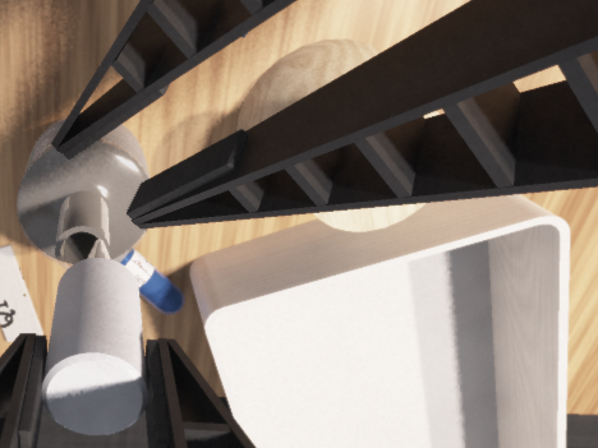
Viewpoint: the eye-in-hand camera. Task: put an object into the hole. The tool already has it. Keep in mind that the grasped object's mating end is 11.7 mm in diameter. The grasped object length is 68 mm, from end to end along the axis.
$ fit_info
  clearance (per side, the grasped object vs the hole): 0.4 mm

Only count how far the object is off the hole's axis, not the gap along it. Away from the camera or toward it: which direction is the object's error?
Toward the camera.
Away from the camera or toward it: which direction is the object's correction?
Away from the camera.
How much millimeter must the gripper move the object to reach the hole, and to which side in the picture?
5 mm to the left
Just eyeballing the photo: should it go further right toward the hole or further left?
It should go further left.
